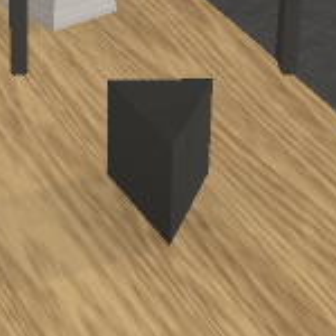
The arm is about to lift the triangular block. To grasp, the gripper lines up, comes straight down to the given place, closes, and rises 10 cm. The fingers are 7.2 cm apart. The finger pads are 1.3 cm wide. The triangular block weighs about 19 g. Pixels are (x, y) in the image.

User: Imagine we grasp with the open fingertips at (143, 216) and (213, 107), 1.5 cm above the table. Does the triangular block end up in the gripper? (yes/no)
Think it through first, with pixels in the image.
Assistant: Way in: clear.
The fingers overlap it by 1.7 cm from their tips.
Width at the pads: 4.5 cm
Once gripped, the pads press on it head-on.
Weight: about 19 g
Center of mass: (163, 149), 0.8 cm horizontally from the middle of where it's gripped
The pads can hold that.
Answer: yes
